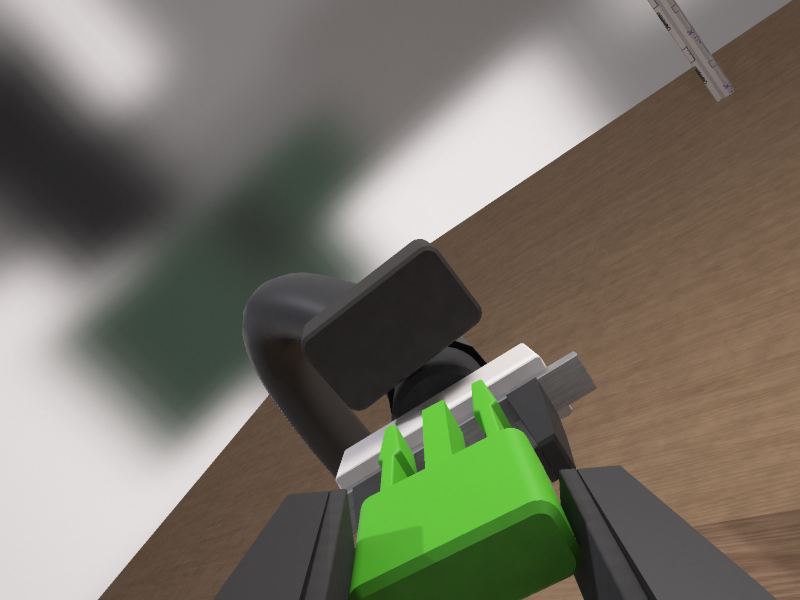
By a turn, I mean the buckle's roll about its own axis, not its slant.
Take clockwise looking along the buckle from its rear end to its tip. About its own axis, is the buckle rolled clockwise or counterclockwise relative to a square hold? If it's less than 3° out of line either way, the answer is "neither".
Counterclockwise

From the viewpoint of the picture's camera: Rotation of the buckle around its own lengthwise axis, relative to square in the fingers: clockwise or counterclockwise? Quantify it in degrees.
Counterclockwise, 23°

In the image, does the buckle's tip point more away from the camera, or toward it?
Away

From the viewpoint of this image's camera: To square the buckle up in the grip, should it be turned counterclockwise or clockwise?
Clockwise

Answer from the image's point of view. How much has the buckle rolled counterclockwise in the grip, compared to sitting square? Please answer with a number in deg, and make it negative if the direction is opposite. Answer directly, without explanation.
23
